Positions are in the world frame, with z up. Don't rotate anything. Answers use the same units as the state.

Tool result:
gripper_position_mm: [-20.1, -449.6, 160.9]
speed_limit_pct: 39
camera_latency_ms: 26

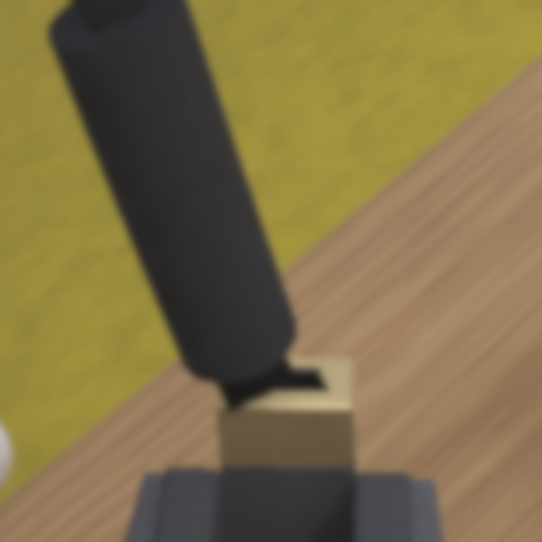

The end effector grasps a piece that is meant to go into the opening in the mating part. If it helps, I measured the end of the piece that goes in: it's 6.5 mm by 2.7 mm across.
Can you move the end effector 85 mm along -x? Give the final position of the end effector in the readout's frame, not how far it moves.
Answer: [-105.1, -449.6, 160.9]
